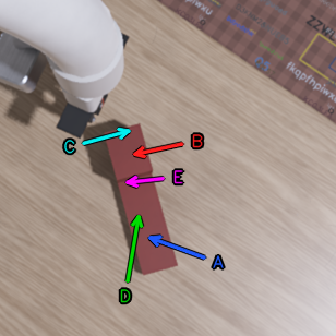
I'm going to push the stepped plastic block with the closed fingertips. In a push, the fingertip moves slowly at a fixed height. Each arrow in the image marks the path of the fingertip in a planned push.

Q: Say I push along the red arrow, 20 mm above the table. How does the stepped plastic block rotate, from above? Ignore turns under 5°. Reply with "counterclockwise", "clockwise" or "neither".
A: counterclockwise
